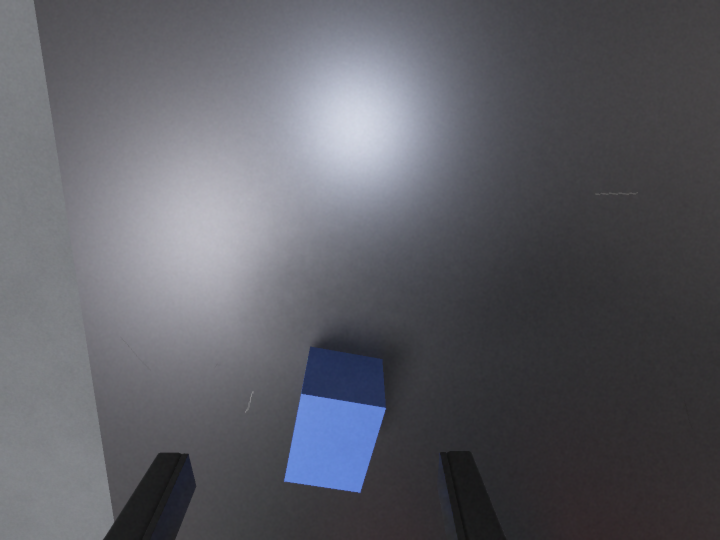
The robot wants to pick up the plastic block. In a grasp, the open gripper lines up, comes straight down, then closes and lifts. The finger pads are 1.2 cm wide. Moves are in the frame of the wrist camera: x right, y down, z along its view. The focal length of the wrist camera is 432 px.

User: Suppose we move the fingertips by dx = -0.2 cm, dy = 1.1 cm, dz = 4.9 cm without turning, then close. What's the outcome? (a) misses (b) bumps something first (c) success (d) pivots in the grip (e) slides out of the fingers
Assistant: c
